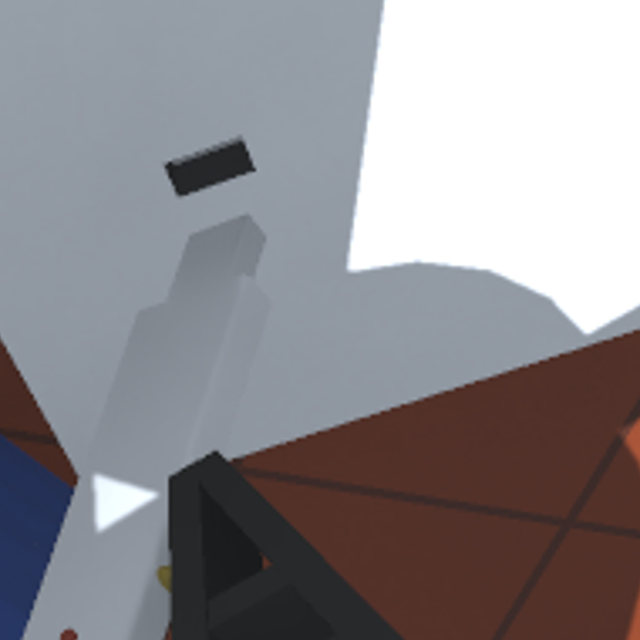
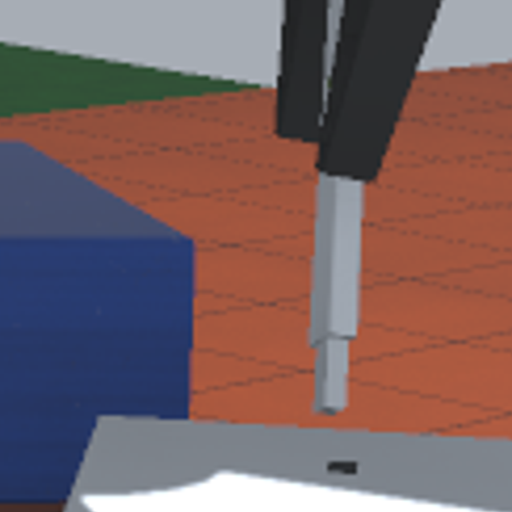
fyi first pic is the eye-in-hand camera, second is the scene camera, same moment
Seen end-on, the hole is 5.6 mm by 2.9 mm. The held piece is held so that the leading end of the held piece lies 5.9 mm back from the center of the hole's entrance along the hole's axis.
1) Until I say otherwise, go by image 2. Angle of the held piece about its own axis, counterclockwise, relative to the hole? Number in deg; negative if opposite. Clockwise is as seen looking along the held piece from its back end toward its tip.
15

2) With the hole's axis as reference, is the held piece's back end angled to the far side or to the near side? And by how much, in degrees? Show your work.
If it were straight, the held piece would be seen about 78° from end-on
It's seen about 99° from end-on
Its back end leans 99 - 78 = 21° to the far side, so its tip points to the near side
So: 21 degrees to the far side

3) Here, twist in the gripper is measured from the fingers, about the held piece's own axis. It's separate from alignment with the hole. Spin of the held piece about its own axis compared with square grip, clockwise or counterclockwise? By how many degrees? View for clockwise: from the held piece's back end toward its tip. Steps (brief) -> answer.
Across its tip, its midline runs from (318, 410) to (339, 412)
Square in the fingers, that would run from (319, 410) to (339, 412)
So it's rolled about 1° clockwise
So: 1 degree clockwise
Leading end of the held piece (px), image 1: (228, 234)
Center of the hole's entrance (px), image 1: (209, 167)
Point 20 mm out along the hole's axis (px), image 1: (244, 350)
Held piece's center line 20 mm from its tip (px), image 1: (152, 458)
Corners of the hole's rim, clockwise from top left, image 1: (164, 164), (241, 137), (254, 170), (178, 196)
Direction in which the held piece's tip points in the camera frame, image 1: [0.28, -0.70, 0.65]
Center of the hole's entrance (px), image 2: (342, 467)
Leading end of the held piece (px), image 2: (329, 411)
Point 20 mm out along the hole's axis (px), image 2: (352, 277)
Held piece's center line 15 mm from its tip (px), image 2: (336, 268)
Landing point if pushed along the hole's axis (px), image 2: (326, 466)
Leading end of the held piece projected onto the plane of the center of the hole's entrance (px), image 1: (218, 185)

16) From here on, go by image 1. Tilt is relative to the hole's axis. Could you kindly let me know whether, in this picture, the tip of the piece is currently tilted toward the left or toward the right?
The tip is tilted toward the right.

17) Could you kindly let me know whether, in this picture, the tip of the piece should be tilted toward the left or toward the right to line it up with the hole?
The tip should be tilted toward the left.
